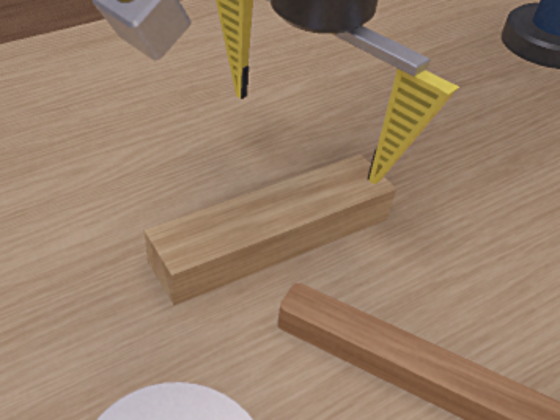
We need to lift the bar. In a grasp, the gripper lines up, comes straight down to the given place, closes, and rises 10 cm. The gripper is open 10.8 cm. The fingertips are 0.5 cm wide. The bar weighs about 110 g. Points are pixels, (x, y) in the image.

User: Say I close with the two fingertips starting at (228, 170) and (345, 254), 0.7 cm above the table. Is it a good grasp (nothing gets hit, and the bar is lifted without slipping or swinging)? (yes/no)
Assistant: yes
